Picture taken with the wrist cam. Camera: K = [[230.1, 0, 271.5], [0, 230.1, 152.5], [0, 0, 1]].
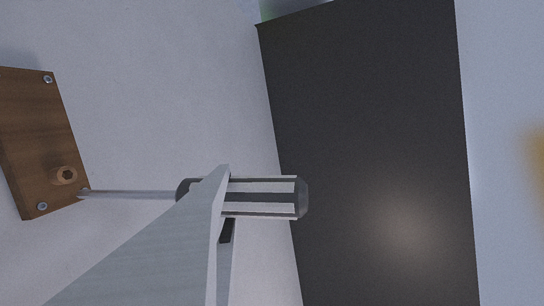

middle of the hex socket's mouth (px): (67, 174)
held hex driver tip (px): (80, 193)
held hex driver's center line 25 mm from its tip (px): (113, 194)
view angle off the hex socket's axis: 32°
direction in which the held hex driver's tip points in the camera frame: [-0.97, 0.03, 0.23]
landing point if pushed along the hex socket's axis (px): (78, 194)
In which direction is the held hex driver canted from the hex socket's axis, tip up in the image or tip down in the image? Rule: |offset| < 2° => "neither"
up
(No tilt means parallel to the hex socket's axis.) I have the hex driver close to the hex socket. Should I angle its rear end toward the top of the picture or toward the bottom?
Top
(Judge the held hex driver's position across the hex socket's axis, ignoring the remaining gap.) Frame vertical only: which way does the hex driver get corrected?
Toward the top
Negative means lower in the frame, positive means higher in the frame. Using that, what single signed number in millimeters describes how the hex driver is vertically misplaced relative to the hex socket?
-12.5 mm
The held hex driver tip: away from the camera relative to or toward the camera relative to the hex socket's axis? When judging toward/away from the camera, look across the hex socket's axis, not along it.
away
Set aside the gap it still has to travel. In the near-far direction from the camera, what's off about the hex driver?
It's too far from the camera.
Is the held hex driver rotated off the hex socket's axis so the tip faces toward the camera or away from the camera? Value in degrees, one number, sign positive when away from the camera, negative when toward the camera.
-2
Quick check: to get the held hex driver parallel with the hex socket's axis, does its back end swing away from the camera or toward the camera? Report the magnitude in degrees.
2° toward
